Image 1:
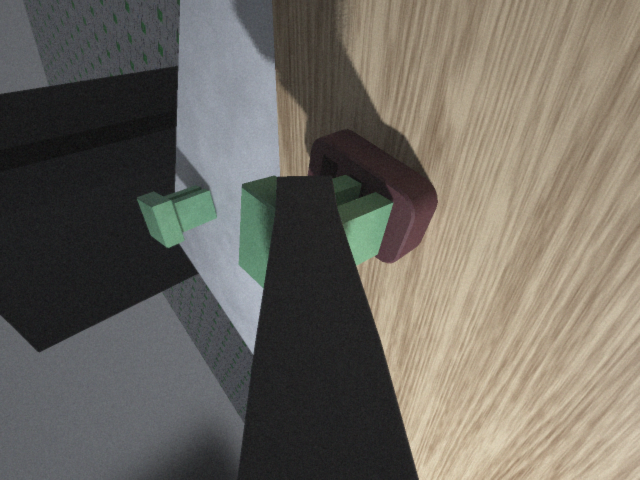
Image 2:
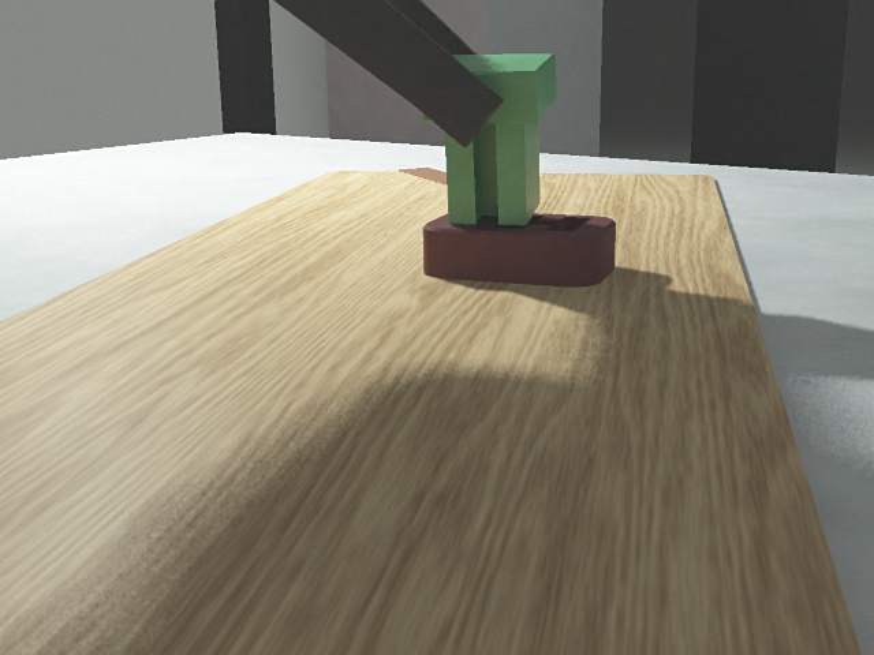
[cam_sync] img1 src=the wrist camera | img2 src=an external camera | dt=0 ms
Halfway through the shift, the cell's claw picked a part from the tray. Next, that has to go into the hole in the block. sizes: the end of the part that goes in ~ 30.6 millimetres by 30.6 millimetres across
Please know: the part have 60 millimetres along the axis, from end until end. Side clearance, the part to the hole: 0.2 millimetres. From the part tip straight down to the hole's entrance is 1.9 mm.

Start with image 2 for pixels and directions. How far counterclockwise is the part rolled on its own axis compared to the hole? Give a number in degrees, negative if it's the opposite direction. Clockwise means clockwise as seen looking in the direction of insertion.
6
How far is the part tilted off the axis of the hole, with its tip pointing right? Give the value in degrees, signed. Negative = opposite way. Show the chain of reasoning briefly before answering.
Tip at (495, 215)
50 mm back along its center line: (491, 89)
If it were straight, that would be at (495, 87)
The difference has a component of 3.6 px left
At about 2.62 px/mm, that's 3.6 / 2.62 = 1.4 mm
Its tail end leans asin(1.4 / 50) = 2° that way, so its tip points right
Answer: 2
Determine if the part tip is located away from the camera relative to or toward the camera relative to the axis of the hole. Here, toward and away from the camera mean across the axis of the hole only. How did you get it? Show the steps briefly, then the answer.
Image 2: tip at (495, 215), hole at (544, 222)
Image 1: tip at (363, 214), hole at (338, 193)
Let g be the gap along the axis, d the offset away from image 2's camera, and s the offset to the right in image 2
s ≈ -19.1 mm
In image 2 it looks 2.7 mm out along the axis: 0.98 g + 0.17 d = 2.7
In image 1 it looks 14.8 mm across the axis (down is positive): 0.83 d - 0.55 s = 14.8
Solving: g = 1.9 mm, d = 5.2 mm
Answer: Away
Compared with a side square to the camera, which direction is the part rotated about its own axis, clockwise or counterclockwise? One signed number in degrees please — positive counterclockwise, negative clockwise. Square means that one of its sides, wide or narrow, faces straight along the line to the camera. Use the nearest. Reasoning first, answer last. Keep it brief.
Across its tip, its midline runs from (461, 214) to (530, 216)
Square to the camera, that would run from (460, 217) to (531, 214)
So it's rolled about 12° clockwise
Answer: -12
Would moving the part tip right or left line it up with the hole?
Right
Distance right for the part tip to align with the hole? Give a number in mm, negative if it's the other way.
19.1
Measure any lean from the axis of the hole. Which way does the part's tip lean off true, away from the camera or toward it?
Away
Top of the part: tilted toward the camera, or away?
Toward
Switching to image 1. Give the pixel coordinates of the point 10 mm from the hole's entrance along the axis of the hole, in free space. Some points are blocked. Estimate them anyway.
(325, 199)
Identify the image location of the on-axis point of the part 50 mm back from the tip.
(287, 245)
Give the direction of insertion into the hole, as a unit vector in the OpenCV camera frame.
[0.73, -0.40, 0.55]
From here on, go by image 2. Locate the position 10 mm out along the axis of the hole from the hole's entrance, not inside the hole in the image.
(544, 197)
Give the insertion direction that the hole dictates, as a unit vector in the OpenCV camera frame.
[0.01, 0.96, 0.27]
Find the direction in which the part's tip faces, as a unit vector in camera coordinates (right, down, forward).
[0.05, 0.92, 0.38]
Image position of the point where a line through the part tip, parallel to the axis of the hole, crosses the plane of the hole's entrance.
(495, 220)
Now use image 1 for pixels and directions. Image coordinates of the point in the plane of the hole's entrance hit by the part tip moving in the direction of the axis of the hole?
(365, 212)
